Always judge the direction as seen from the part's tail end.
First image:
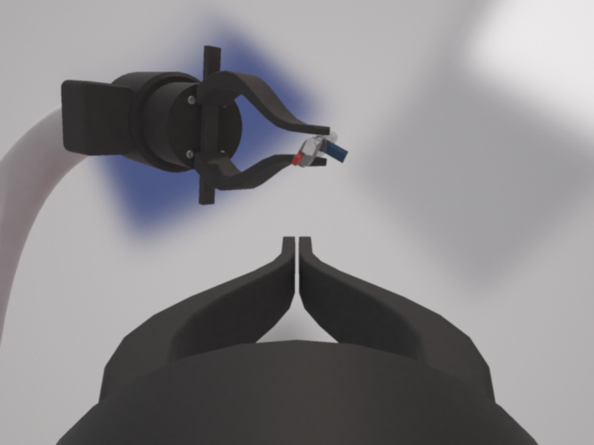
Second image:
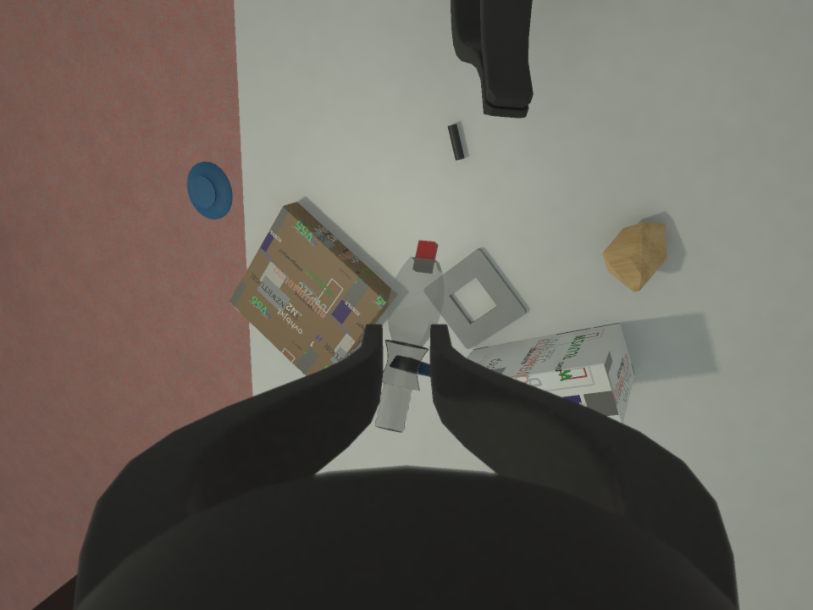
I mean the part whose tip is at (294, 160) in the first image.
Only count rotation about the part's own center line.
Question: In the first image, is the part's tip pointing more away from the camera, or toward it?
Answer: toward

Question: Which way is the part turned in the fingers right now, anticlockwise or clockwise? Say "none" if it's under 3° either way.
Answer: anticlockwise
